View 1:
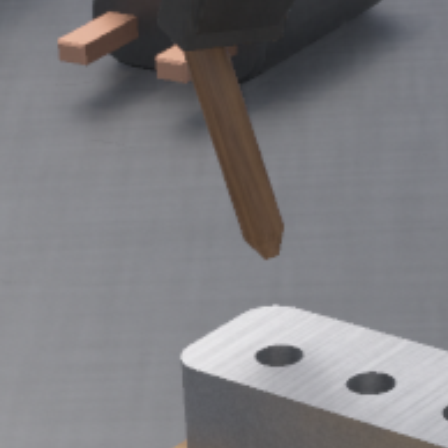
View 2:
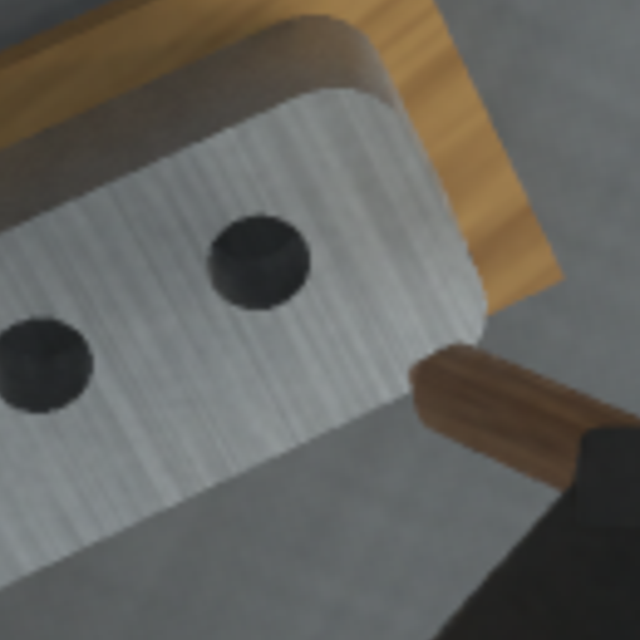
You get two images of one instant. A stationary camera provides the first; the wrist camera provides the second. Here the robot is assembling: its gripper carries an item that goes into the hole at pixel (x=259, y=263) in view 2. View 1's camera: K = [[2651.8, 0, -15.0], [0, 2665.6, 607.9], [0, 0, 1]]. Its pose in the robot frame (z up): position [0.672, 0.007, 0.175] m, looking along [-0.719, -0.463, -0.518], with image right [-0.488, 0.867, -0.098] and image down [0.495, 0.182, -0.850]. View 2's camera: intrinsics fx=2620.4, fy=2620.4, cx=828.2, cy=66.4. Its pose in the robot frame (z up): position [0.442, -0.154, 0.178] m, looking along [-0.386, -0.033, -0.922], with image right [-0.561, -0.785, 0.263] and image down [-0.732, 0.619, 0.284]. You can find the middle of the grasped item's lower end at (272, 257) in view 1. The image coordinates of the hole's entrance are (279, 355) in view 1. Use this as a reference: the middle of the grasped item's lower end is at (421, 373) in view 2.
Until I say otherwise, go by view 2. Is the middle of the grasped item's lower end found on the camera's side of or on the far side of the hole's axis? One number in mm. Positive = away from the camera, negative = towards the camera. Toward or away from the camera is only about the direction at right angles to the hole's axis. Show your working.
View 2: tip at (421, 373), hole at (259, 263)
View 1: tip at (272, 257), hole at (279, 355)
Let g be the gap along the axis, d the offset away from view 2's camera, and s the offset to the right in view 2
s ≈ 7.9 mm
In view 2 it looks 8.4 mm out along the axis: 0.36 g + 0.93 d - 0.06 s = 8.4
In view 1 it looks 12.7 mm out along the axis: 0.9 g + 0.28 d + 0.35 s = 12.7
Solving: g = 9.2 mm, d = 6.0 mm
=> 6.0
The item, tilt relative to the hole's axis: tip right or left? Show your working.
Tip at (421, 373)
10 mm back along its center line: (519, 418)
If it were straight, that would be at (442, 442)
The difference has a component of 81.7 px right
At about 17.67 px/mm, that's 81.7 / 17.67 = 4.6 mm
Its rear end leans asin(4.6 / 10) = 27° that way, so its tip points left
=> Left
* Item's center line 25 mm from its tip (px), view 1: (212, 72)
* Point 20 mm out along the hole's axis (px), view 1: (272, 211)
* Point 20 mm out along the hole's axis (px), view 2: (281, 390)
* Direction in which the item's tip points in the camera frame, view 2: [-0.68, -0.17, 0.71]
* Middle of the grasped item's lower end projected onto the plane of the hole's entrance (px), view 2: (404, 316)
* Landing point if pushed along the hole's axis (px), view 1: (275, 322)
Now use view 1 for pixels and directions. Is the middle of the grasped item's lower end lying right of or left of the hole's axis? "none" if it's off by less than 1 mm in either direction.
none
